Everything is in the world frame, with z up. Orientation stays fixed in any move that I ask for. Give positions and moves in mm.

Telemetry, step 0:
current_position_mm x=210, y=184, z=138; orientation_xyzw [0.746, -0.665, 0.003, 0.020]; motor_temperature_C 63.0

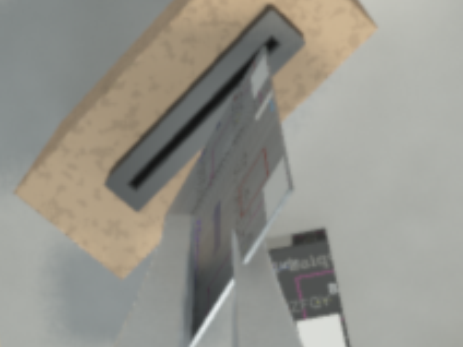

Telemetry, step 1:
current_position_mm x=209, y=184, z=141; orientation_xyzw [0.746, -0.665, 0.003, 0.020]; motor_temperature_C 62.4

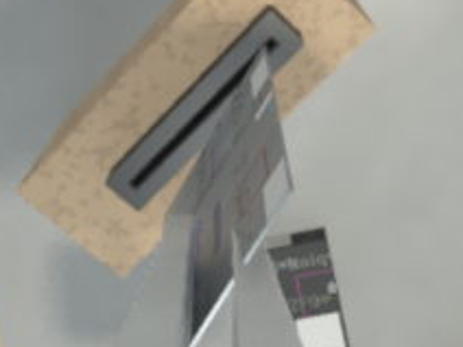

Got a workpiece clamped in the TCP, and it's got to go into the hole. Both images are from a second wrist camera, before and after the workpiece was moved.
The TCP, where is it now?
x=209, y=184, z=141
